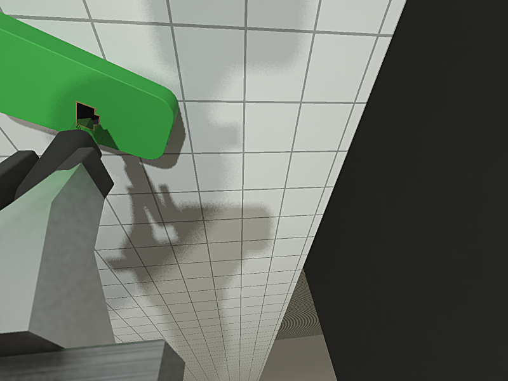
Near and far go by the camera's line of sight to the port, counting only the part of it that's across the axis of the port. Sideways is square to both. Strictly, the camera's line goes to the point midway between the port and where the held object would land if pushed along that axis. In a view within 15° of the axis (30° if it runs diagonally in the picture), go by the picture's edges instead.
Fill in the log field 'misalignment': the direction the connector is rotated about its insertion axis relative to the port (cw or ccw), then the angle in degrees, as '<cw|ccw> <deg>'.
ccw 28
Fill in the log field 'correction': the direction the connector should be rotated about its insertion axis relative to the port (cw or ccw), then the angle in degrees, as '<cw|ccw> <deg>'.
cw 28
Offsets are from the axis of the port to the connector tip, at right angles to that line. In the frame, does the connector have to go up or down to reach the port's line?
It has to go up in the frame.
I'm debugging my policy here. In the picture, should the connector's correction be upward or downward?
Upward
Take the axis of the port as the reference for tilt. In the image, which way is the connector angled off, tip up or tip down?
Tip up
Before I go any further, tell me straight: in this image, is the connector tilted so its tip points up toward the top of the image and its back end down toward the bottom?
Yes
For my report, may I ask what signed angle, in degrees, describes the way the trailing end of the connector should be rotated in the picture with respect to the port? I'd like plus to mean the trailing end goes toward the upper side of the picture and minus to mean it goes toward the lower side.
+8°
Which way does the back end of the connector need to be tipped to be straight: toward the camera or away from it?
The back end needs to be tipped away from the camera.
